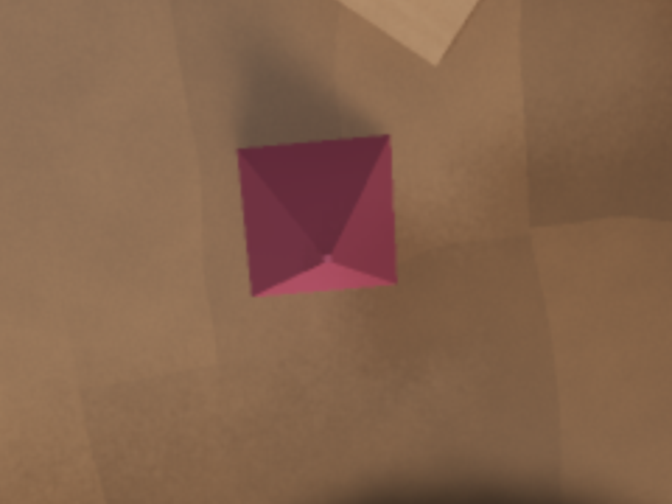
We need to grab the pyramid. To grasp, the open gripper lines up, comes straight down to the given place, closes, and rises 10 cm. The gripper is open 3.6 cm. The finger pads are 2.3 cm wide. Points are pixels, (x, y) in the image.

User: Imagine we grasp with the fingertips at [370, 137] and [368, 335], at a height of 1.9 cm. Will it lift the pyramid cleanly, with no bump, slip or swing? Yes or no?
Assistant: Yes
